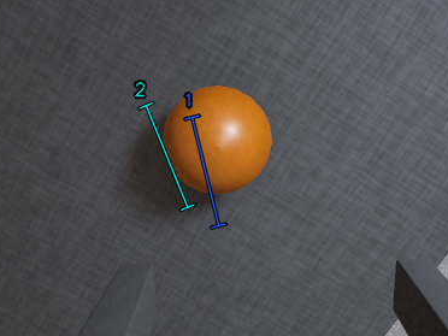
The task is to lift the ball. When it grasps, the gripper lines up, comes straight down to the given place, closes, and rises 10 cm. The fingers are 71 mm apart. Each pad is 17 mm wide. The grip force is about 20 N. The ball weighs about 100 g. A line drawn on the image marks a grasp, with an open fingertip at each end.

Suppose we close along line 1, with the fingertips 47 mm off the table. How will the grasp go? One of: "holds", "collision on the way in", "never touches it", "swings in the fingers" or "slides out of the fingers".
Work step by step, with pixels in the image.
Open fingertips: (192, 117) and (218, 225)
Way in: a finger hits the ball at (203, 117).
Answer: collision on the way in
